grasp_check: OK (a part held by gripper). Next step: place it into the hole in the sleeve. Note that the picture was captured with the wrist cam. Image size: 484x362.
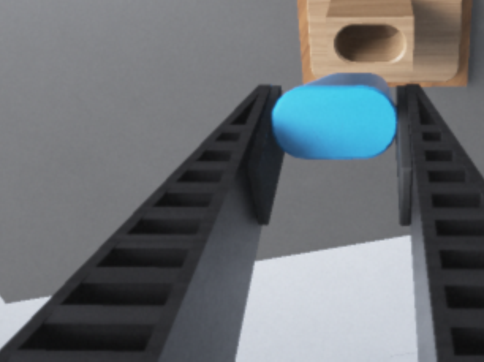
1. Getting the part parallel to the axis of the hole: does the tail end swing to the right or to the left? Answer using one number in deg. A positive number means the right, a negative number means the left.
2
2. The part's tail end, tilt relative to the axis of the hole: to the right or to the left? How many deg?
Left, 2 degrees
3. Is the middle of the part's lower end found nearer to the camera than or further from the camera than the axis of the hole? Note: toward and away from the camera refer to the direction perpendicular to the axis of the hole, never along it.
Further
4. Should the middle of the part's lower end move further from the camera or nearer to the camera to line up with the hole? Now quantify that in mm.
Nearer, 2.4 mm
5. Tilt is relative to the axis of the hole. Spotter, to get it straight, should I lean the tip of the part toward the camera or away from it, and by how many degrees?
Toward the camera, 28°
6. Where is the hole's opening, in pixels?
(370, 44)
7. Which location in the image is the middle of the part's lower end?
(353, 93)
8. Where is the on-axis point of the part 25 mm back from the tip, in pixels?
(349, 99)
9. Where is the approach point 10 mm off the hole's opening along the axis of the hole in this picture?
(369, 55)
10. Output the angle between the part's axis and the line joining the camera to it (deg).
5 degrees
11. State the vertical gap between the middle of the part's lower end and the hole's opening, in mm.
35.3 mm
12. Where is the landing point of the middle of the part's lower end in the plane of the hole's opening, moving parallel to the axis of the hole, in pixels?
(357, 48)
